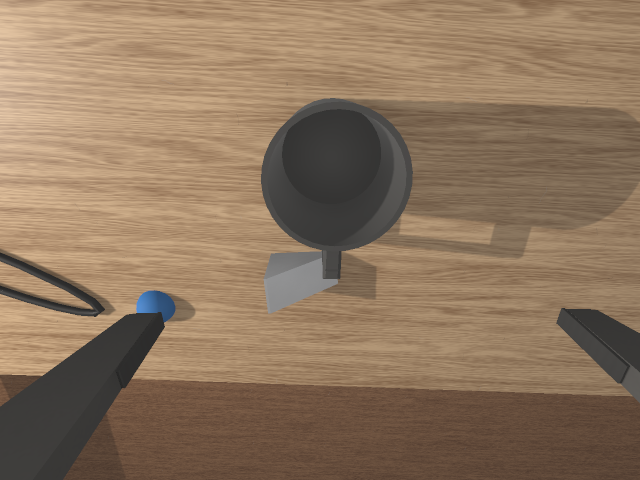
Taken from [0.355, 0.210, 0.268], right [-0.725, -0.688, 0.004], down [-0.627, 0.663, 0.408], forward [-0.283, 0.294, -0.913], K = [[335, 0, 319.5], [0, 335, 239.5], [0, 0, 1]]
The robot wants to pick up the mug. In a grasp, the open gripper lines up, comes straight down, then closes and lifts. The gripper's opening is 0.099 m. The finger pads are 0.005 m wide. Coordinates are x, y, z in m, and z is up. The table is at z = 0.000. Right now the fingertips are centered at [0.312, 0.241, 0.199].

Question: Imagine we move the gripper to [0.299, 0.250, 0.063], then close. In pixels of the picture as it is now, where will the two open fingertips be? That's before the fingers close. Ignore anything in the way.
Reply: [261, 205] and [416, 204]

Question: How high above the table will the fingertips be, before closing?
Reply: 0.063 m

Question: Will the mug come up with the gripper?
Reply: Yes
